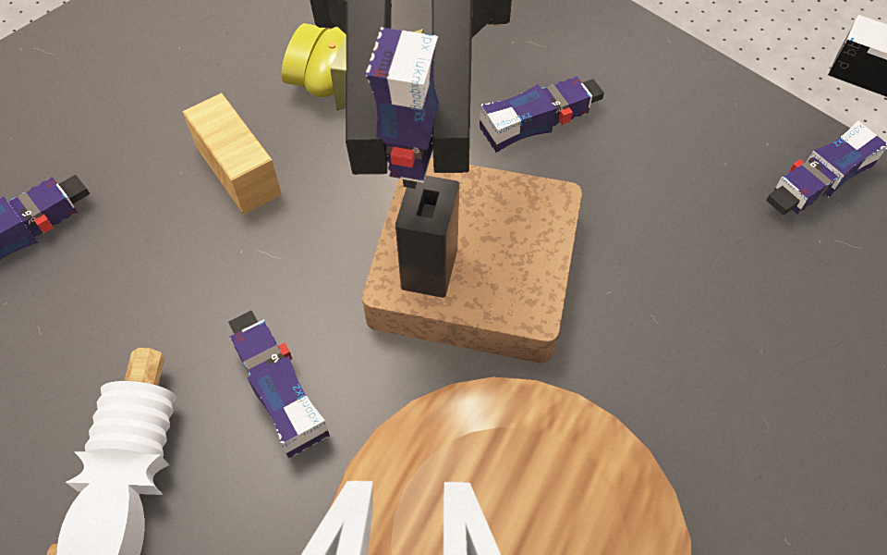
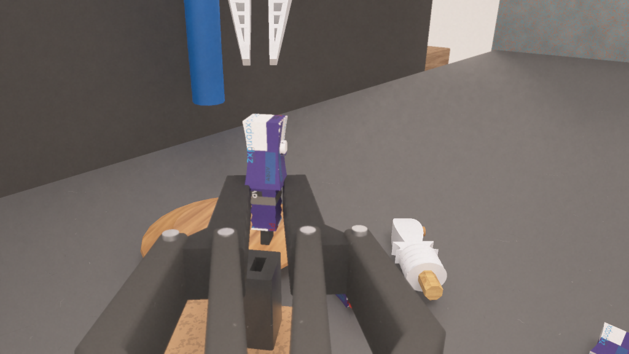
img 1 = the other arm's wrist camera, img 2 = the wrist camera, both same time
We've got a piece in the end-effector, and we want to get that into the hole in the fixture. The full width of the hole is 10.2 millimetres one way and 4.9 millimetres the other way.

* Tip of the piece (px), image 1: [412, 176]
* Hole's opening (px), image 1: [427, 203]
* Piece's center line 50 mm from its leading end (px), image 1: [402, 59]
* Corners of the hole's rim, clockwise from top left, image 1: [423, 189], [439, 192], [431, 218], [416, 215]
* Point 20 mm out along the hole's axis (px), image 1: [426, 162]
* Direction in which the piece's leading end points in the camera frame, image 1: [0.02, 0.45, 0.89]
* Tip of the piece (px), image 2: [267, 240]
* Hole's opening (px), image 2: [258, 264]
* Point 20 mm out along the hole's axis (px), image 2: [256, 223]
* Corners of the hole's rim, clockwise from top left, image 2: [255, 256], [266, 257], [261, 271], [249, 270]
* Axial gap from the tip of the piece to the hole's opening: 1.2 cm
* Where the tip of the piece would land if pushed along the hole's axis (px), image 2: [268, 264]
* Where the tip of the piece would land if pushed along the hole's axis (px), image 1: [414, 201]
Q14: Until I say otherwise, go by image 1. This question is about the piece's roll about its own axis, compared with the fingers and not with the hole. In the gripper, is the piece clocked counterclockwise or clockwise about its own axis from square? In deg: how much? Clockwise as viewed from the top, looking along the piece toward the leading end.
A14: Clockwise, 13°
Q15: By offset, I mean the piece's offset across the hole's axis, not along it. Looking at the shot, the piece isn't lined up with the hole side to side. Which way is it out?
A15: Left
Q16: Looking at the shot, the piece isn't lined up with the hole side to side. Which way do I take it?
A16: Right
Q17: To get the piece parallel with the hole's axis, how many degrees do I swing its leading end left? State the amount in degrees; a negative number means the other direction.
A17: 1
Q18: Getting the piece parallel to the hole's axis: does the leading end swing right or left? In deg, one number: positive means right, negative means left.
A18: -1
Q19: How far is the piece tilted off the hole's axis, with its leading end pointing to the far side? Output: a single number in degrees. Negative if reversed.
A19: 5
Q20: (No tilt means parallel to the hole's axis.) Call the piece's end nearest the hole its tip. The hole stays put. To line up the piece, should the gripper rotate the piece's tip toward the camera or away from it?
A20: Rotate the tip 5° toward the camera.
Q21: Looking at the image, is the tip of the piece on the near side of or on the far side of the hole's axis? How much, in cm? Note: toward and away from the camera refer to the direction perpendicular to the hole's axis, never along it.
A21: Far side, 0.1 cm
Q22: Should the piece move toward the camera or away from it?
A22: toward
